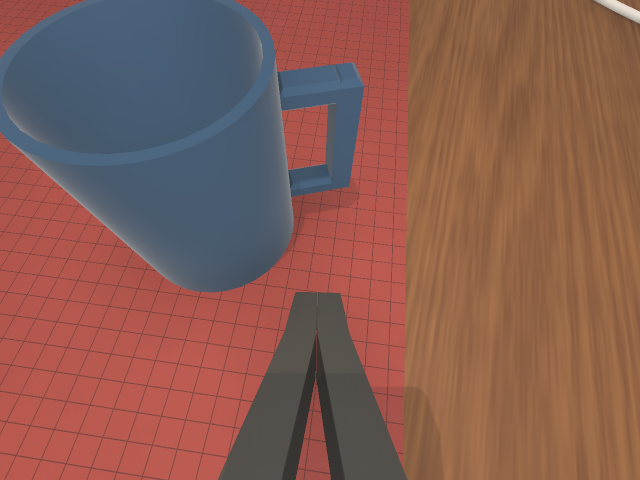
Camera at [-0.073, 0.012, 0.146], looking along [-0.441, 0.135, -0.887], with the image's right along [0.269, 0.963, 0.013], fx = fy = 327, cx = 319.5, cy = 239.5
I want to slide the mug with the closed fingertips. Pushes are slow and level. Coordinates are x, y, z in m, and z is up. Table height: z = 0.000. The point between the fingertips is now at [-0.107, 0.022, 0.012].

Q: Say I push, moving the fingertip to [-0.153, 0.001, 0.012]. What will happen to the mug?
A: It slides along with almost no turn.

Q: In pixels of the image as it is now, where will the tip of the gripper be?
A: [247, 231]

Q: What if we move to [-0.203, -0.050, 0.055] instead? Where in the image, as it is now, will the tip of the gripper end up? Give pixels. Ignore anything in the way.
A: [80, 102]
